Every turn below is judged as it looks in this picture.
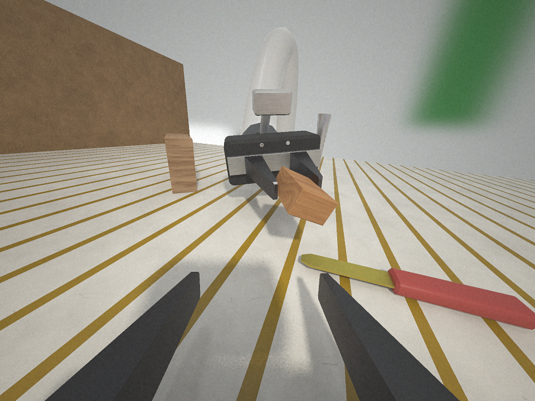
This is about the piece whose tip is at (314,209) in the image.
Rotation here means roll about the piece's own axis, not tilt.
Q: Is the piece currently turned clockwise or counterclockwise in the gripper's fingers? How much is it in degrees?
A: clockwise, 29°
